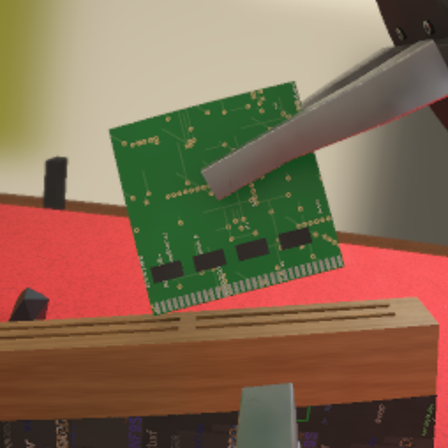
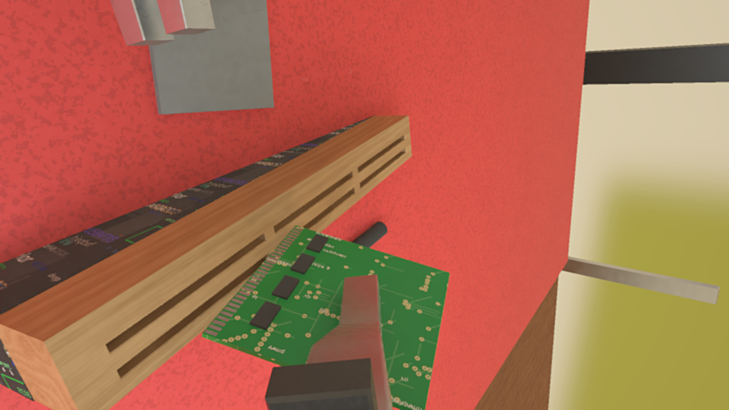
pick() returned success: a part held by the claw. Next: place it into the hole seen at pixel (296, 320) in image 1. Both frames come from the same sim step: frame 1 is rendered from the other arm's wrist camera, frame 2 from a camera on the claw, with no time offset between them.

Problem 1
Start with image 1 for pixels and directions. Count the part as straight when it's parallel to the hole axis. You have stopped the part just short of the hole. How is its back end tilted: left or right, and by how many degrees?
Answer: Left, 12°

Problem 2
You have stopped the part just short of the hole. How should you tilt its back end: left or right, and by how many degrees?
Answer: Right, 12°

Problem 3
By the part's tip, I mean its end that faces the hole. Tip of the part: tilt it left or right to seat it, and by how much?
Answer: Left by 12°

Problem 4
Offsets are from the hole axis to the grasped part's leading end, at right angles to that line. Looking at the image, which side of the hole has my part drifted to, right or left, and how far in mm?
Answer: Left, 14.6 mm

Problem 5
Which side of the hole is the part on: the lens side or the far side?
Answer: the far side

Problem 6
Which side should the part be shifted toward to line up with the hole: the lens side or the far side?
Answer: the lens side

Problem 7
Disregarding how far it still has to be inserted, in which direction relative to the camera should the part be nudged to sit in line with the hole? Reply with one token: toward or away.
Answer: toward

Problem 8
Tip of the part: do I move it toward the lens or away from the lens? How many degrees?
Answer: Away from the lens, 18°
